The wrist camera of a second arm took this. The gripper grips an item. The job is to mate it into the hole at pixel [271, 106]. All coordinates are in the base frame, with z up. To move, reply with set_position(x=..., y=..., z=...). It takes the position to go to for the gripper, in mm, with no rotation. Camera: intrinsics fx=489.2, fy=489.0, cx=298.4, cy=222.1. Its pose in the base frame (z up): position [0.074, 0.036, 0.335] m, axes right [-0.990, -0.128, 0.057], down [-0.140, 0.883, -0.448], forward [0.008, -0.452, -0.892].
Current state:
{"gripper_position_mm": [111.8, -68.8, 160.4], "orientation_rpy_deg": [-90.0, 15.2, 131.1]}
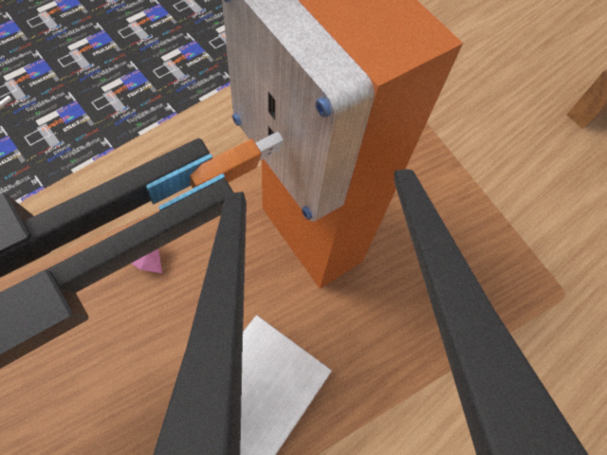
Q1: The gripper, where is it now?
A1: [111.8, -68.8, 160.4]
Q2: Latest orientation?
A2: [-90.0, 15.2, 131.1]
